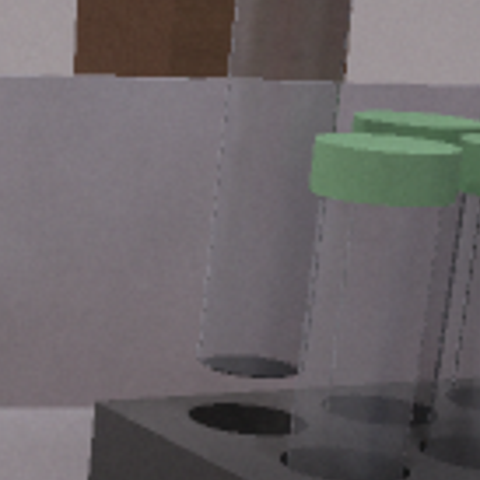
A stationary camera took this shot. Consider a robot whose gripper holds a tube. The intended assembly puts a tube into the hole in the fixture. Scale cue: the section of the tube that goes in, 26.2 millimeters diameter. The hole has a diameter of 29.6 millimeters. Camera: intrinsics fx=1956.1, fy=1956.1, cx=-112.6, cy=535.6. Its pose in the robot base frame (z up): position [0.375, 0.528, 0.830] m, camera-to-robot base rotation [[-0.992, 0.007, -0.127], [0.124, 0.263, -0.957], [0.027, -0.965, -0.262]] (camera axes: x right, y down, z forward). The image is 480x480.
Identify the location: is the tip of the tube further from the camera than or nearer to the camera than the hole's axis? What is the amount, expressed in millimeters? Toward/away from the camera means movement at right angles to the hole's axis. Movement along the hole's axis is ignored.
Unclear from this view: probably between 9.0 mm nearer and 6.0 mm further. I'd look again from closer, or from another side.
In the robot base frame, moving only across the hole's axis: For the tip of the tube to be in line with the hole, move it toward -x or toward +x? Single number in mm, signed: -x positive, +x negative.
0.6
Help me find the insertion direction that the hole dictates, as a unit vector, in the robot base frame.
[0.02, -0.07, -1.00]
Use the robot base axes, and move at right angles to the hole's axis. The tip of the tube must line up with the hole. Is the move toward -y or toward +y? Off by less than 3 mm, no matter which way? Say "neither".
neither
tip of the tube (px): (250, 366)
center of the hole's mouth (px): (248, 419)
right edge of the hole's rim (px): (308, 425)
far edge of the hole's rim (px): (249, 404)
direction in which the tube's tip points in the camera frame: [-0.06, 0.95, 0.32]
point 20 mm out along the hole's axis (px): (257, 340)
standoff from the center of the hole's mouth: 13.1 mm
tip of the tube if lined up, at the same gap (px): (254, 367)
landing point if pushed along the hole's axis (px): (244, 417)
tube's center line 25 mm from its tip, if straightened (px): (262, 265)
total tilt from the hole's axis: 0.0°
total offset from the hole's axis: 1.2 mm
